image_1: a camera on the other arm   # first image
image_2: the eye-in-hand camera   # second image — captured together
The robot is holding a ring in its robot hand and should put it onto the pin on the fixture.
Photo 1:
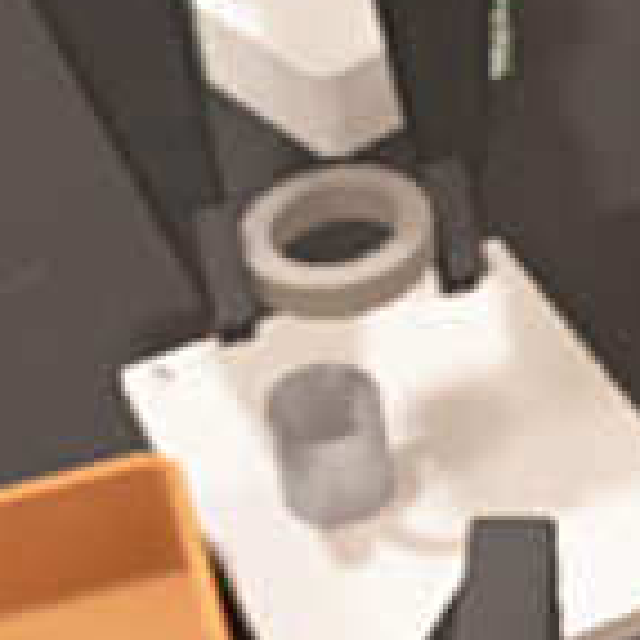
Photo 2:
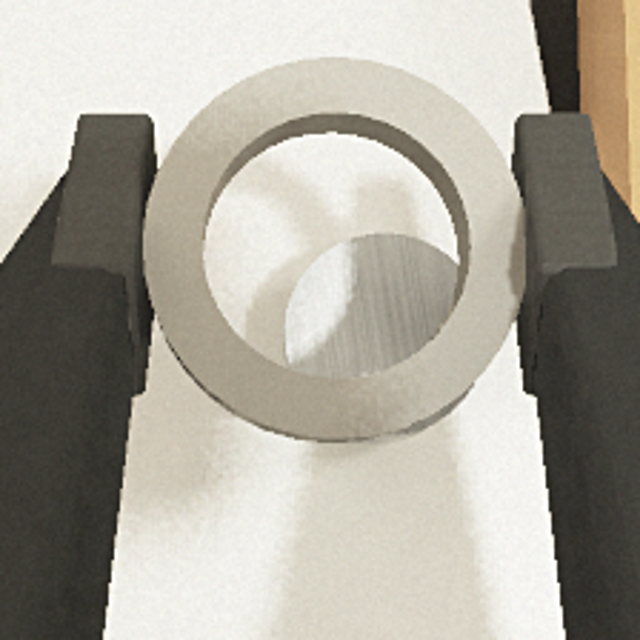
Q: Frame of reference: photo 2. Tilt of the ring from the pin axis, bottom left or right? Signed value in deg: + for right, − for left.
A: -2
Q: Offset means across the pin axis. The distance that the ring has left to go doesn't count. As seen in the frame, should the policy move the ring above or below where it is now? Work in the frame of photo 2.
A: Below
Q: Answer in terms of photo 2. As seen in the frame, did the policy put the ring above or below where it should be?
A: Above
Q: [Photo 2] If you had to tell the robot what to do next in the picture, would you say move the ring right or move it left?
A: I'd say move it right.
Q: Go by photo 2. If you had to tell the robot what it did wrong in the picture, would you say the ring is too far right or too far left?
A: I'd say it's too far left.
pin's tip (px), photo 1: [322, 401]
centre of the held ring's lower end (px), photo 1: [341, 259]
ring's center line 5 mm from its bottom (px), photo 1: [335, 232]
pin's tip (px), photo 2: [386, 333]
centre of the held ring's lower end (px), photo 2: [331, 257]
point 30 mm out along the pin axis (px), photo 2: [410, 289]
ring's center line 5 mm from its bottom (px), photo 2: [335, 246]
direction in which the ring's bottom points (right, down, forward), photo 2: [-0.07, 0.21, 0.97]
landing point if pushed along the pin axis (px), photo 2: [322, 304]
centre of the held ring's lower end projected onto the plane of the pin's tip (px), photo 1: [363, 403]
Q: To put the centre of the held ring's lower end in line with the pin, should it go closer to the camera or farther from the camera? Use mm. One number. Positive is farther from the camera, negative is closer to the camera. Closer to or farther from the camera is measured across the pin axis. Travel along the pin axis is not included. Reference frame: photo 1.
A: 2
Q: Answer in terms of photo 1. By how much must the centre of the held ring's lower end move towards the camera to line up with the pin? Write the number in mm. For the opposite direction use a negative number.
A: -2
